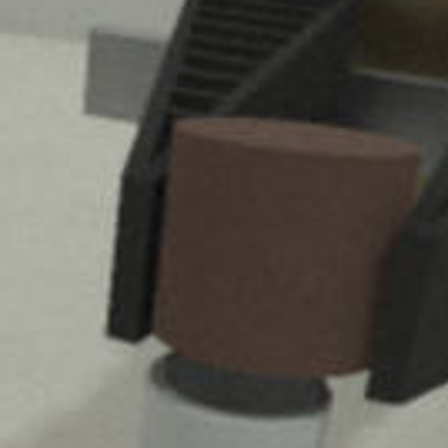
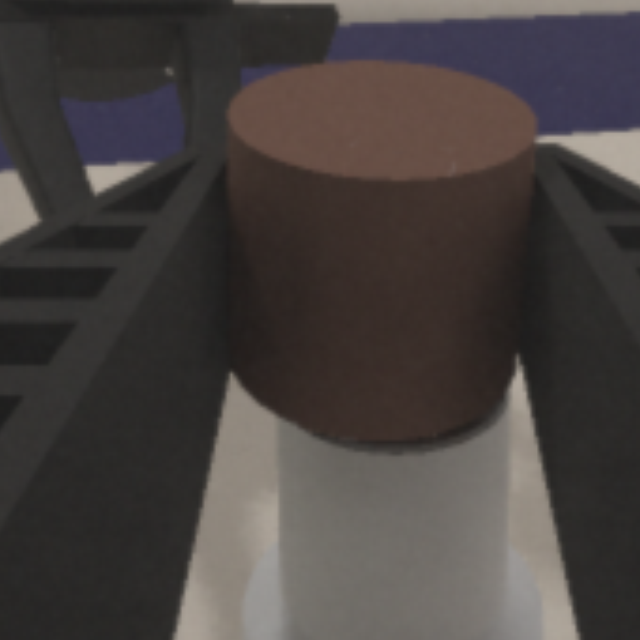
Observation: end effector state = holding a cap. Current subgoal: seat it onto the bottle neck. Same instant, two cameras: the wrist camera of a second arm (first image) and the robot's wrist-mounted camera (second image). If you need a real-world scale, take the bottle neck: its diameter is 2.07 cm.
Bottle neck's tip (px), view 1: (239, 380)
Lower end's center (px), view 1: (266, 342)
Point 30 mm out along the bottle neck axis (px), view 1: (284, 94)
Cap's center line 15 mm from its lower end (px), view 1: (287, 200)
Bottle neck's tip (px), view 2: (393, 379)
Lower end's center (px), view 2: (372, 344)
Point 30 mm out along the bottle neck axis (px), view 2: (394, 48)
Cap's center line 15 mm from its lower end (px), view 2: (379, 184)
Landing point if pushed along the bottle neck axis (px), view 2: (372, 390)
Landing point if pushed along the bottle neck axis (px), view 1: (260, 378)

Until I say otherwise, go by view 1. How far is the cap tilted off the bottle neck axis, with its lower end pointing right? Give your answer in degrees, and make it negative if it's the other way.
+1.0

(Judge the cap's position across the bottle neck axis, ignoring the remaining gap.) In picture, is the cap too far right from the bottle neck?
Yes

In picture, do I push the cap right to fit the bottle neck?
No

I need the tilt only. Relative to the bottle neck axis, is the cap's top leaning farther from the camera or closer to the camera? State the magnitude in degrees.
5.9° farther

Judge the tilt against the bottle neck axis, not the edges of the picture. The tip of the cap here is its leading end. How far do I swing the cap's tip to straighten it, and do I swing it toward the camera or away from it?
5.9°, away from the camera

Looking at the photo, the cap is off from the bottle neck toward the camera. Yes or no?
No

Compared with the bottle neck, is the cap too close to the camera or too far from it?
Too far

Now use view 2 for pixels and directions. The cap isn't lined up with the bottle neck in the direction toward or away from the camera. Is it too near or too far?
Too near
